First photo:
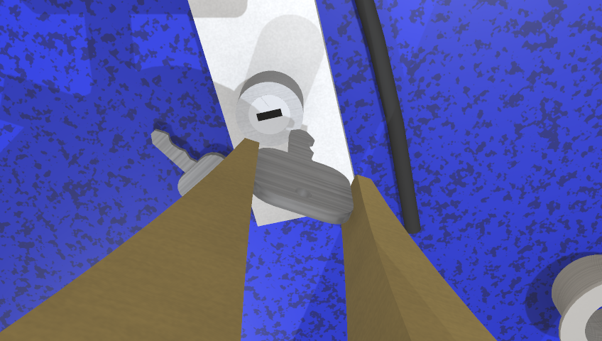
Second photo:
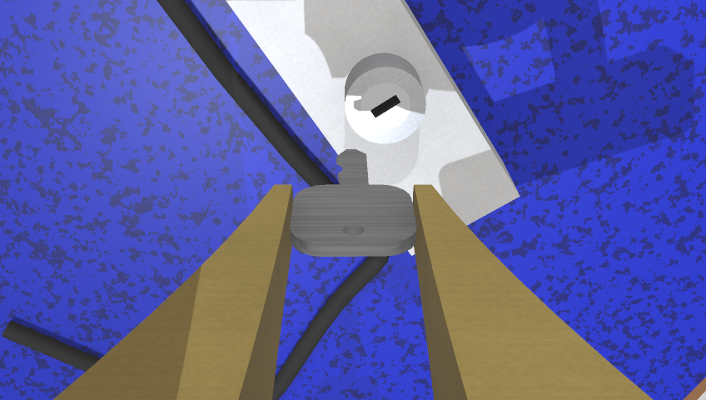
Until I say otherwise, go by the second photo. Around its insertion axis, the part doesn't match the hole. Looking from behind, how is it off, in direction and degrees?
Clockwise by 33°
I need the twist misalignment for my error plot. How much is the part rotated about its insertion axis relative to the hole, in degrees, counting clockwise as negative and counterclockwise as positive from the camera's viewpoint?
-33°
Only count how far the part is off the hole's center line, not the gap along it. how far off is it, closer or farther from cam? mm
farther, 3.9 mm
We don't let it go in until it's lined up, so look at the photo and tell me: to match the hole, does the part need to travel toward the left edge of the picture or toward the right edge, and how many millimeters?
Toward the right edge, 9.8 mm
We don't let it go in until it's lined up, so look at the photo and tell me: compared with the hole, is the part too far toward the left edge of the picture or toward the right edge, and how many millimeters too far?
Toward the left edge, 9.8 mm
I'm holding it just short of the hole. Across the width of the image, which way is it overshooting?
To the left.
